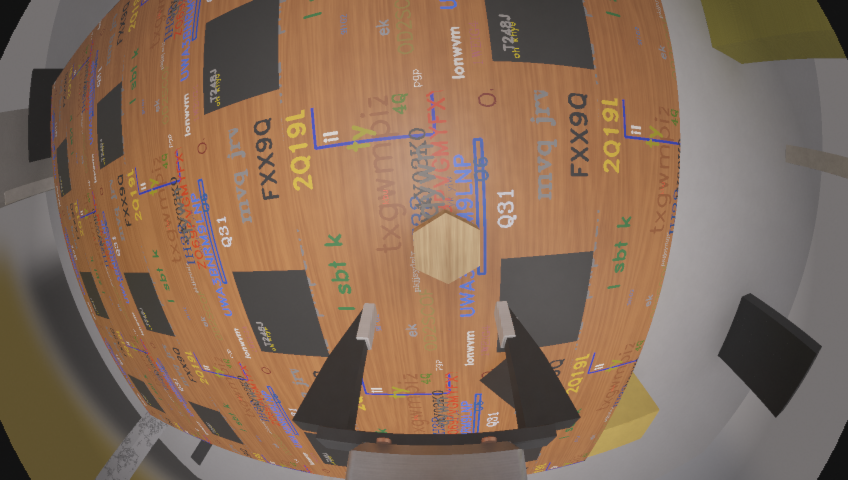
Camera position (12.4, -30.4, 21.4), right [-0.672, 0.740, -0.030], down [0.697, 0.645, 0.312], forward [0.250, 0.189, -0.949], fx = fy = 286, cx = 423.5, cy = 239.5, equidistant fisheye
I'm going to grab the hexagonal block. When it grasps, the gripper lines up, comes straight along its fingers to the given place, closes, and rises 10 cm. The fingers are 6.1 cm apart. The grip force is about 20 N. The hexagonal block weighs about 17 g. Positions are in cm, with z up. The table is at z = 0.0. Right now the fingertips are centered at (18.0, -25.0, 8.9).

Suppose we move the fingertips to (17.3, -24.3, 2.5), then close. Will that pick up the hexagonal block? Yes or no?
No

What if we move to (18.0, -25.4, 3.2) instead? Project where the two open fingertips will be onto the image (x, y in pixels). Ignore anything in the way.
(387, 262) and (475, 260)

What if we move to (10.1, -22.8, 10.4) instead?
(530, 237) and (640, 235)
